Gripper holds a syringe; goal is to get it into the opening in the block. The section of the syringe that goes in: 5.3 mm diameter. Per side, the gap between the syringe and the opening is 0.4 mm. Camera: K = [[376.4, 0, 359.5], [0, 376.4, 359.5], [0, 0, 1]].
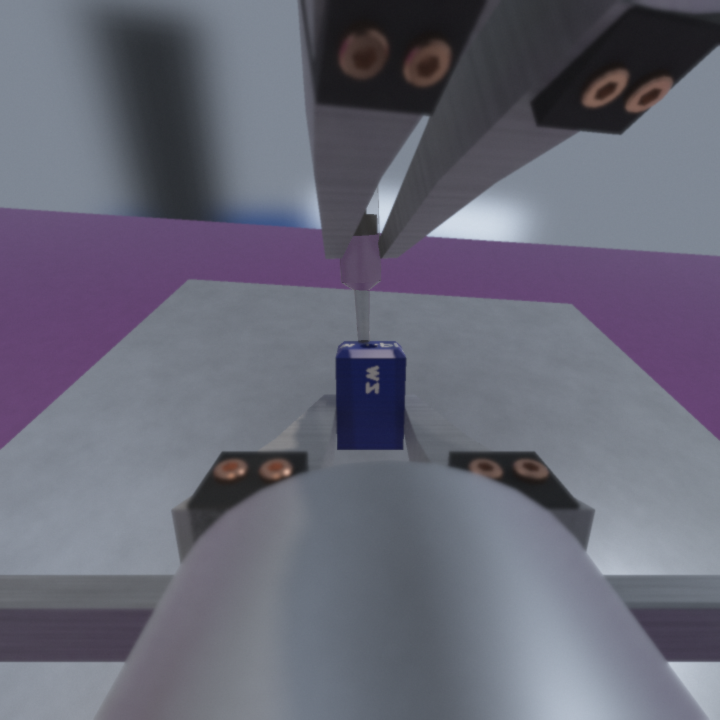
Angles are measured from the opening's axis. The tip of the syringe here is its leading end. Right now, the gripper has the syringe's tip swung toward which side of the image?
Right

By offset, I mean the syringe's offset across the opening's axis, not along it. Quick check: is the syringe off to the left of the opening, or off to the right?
It's off to the left.

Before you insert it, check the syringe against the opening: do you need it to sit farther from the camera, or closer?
Closer

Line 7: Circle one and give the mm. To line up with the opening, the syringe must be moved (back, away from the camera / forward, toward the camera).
Forward, toward the camera, 4.3 mm

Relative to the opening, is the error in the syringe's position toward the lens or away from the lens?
Away from the lens
